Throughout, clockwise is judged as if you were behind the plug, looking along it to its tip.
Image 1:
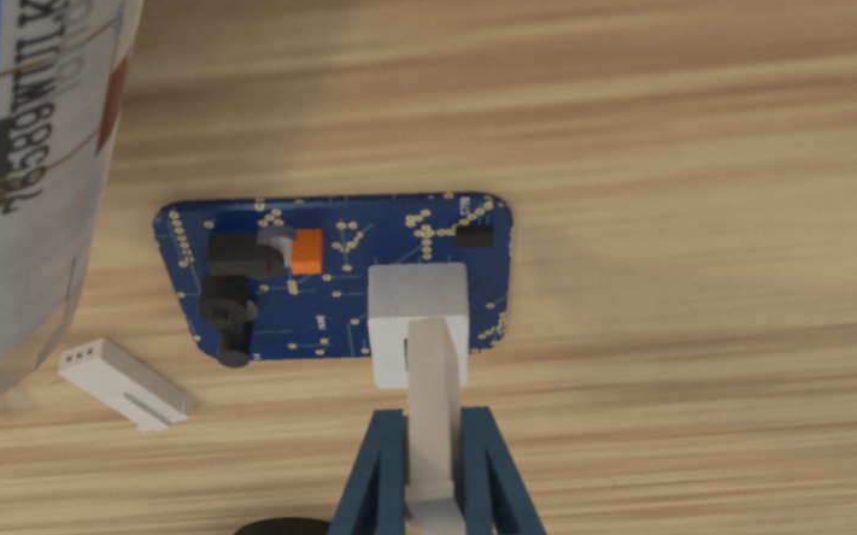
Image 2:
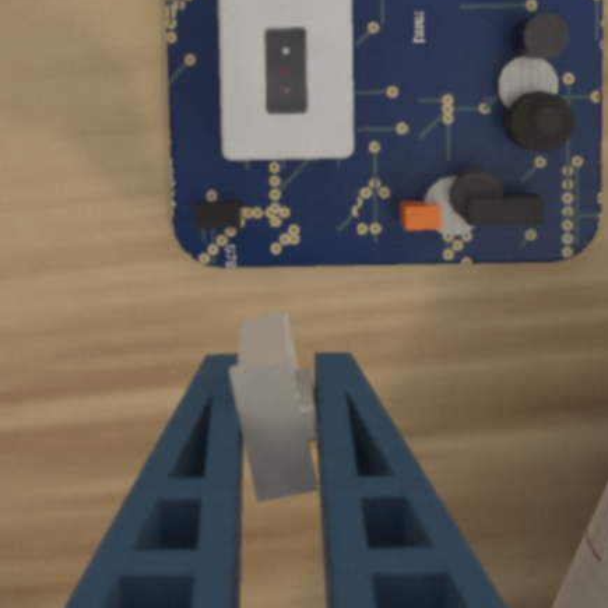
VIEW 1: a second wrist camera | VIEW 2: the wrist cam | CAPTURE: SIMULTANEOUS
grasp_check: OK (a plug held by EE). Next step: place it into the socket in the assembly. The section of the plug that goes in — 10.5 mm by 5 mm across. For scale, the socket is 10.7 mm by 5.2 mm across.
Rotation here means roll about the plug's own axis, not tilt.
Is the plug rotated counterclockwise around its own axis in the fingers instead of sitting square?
Yes
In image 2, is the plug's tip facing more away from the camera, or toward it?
Away
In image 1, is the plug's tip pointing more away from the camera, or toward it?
Away
